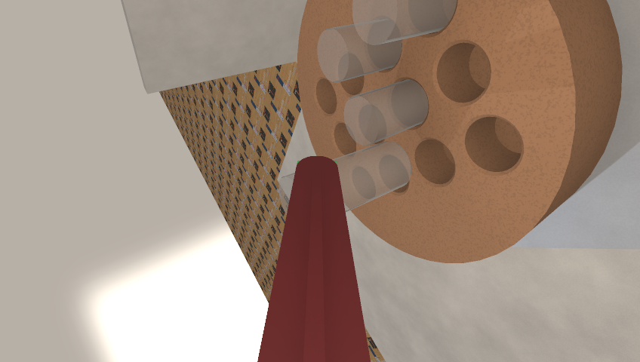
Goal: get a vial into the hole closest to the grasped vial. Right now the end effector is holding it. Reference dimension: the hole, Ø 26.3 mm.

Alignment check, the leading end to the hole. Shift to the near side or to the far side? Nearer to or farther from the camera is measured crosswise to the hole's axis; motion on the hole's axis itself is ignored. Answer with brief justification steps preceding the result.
Leading end at (393, 163), hole at (431, 163)
Gap along the axis ≈ 21.6 mm
Pushed straight in, it lands at (420, 150)
Its miss has a component of 4.1 px to the far side
Scale that way ≈ 1.36 px/mm
Offset = 4.1 / 1.36 = 3.0 mm
Answer: Near side
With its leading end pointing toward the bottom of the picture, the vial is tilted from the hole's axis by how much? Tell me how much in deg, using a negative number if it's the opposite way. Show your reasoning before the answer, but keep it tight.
Leading end at (393, 163)
30 mm back along its center line: (350, 181)
If it were straight, that would be at (350, 184)
The difference has a component of 3.1 px toward the top of the picture
At about 2.05 px/mm, that's 3.1 / 2.05 = 1.5 mm
Its rear end leans asin(1.5 / 30) = 3° that way, so its leading end points toward the bottom of the picture
Answer: 3
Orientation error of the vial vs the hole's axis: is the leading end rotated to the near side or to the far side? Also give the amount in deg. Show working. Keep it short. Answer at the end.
If it were straight, the vial would be seen about 49° from end-on
It's seen about 48° from end-on
Its rear end leans 49 - 48 = 1° to the near side, so its leading end points to the far side
Answer: 1° to the far side
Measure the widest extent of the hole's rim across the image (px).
48
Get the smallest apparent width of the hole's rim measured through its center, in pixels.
36
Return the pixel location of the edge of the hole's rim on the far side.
(416, 170)
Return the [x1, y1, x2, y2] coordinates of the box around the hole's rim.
[413, 140, 453, 185]
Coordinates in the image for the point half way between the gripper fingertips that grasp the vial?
(316, 186)
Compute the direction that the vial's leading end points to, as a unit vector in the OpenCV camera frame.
[0.82, -0.31, 0.48]
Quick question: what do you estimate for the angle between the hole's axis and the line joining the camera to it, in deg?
44
